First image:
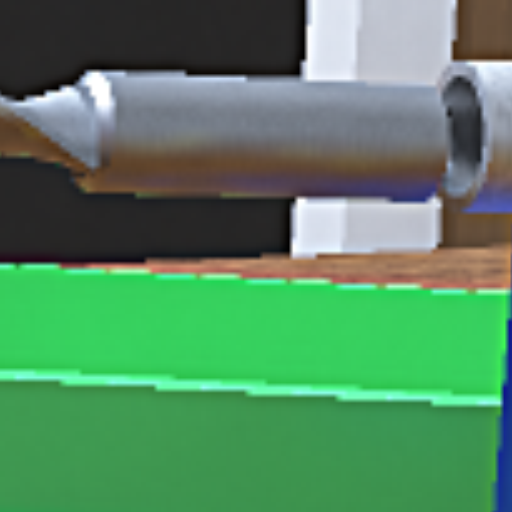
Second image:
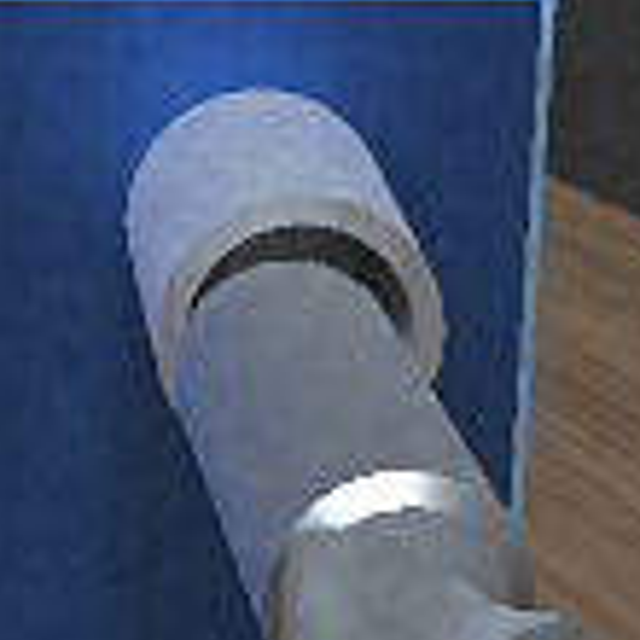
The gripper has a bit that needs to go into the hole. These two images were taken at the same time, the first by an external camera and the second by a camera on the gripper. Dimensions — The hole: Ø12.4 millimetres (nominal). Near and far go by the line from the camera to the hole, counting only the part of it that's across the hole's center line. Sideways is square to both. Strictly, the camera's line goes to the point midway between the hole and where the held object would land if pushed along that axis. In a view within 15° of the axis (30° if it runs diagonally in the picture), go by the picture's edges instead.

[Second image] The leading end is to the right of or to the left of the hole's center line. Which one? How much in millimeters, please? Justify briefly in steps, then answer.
Leading end at [282, 364], hole at [299, 335]
Gap along the axis ≈ 2.2 mm
Pushed straight in, it lands at [278, 353]
Its miss has a component of 25.5 px to the left
Scale that way ≈ 18.58 px/mm
Offset = 25.5 / 18.58 = 1.4 mm
Answer: Left, 1.4 mm
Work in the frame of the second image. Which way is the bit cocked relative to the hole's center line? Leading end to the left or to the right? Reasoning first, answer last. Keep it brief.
Leading end at [282, 364]
30 mm back along its center line: [369, 541]
If it were straight, that would be at [346, 548]
The difference has a component of 24.0 px to the right
At about 21.76 px/mm, that's 24.0 / 21.76 = 1.1 mm
Its tail end leans asin(1.1 / 30) = 2° that way, so its leading end points to the left
Answer: Left
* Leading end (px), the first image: [433, 144]
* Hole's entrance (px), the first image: [457, 136]
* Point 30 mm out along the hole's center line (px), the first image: [188, 128]
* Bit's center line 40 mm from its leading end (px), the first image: [76, 131]
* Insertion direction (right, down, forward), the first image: [0.95, 0.01, 0.33]
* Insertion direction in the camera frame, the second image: [0.00, -0.35, 0.94]
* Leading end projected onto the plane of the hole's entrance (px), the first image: [452, 144]
